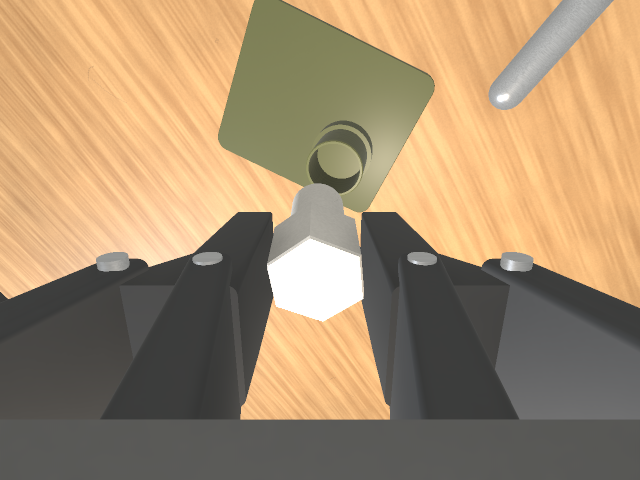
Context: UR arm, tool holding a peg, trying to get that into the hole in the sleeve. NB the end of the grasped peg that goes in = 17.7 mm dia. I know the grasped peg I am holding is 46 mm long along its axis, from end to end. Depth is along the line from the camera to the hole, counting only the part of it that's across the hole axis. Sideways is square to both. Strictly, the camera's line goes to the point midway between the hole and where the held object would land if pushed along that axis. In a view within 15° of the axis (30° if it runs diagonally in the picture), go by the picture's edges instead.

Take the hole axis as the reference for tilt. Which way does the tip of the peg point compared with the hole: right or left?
Left

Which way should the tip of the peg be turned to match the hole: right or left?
Right
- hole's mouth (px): (333, 169)
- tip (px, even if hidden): (317, 205)
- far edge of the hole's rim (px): (323, 191)
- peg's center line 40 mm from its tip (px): (316, 269)
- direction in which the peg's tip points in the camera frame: [0.00, -0.50, 0.87]
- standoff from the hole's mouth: 35 mm
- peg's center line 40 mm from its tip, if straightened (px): (287, 267)
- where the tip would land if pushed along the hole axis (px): (333, 172)
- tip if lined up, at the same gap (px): (317, 202)
